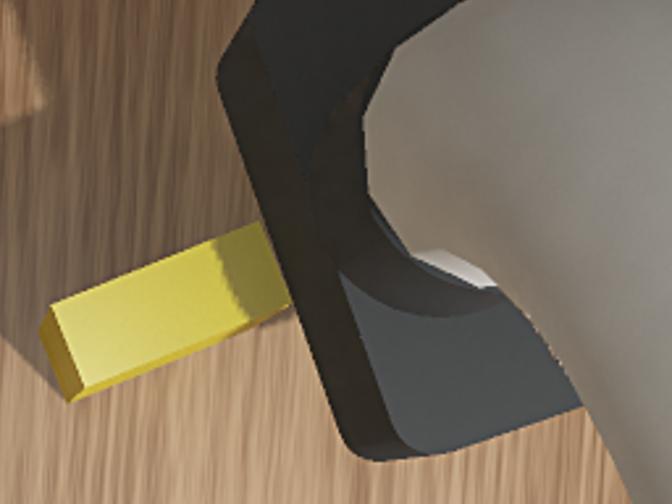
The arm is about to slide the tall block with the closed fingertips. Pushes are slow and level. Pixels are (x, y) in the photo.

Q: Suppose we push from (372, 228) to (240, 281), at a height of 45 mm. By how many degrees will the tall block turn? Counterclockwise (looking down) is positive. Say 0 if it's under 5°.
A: 0
